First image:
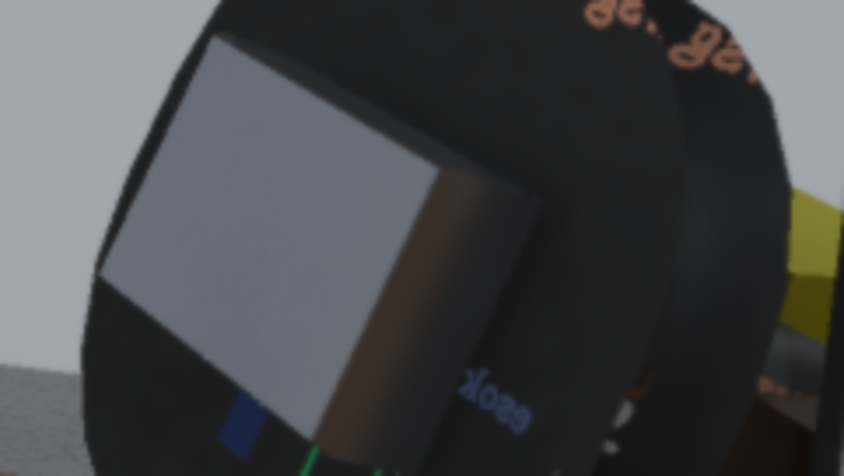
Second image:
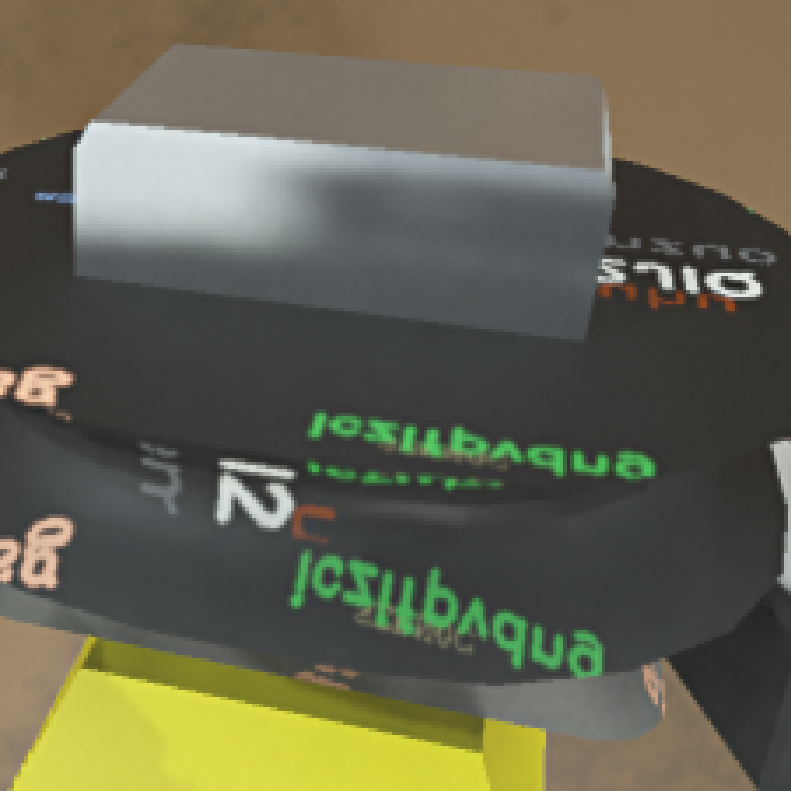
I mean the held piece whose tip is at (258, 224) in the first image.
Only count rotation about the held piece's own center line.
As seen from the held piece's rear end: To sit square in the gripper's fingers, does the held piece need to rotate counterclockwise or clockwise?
Clockwise
